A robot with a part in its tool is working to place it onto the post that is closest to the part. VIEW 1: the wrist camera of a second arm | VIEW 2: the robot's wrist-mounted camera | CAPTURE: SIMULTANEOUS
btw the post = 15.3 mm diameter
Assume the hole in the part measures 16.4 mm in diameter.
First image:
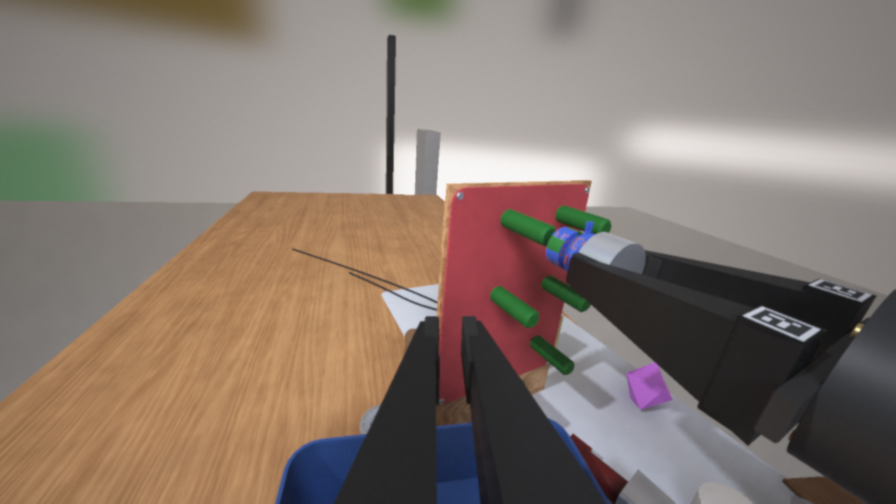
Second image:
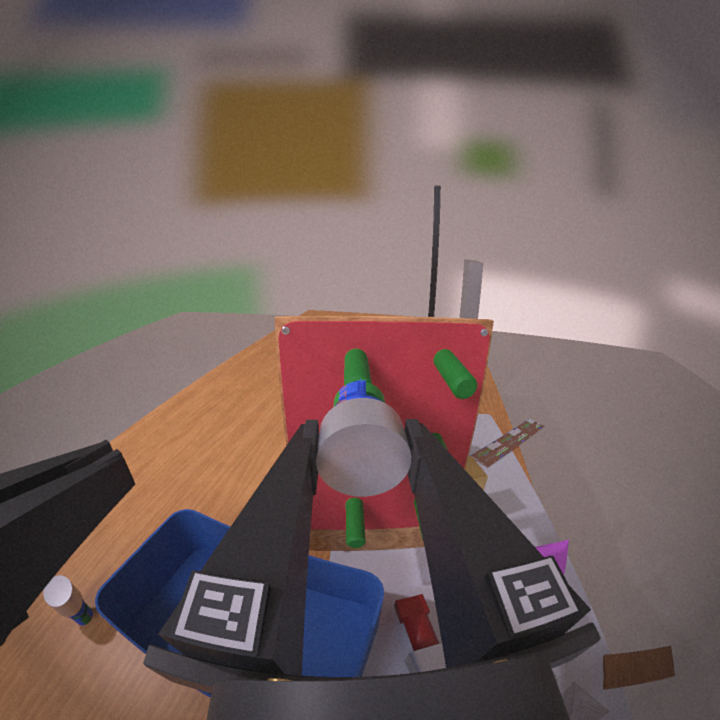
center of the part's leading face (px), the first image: (560, 245)
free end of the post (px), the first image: (549, 236)
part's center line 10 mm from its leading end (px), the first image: (572, 251)
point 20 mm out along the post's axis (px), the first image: (572, 246)
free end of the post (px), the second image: (358, 390)
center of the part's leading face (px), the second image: (359, 404)
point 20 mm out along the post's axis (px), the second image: (359, 409)
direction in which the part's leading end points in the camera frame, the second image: [-0.04, -0.36, 0.93]
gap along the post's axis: 10.0 mm
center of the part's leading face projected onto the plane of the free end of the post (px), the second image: (358, 395)
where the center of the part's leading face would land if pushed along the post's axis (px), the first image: (549, 240)
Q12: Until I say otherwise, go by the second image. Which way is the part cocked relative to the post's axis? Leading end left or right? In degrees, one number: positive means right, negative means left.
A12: 0
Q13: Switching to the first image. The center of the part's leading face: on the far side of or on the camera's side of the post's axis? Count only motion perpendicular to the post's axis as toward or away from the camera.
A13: far side
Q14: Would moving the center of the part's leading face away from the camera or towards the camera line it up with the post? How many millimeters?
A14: 1.3 mm towards
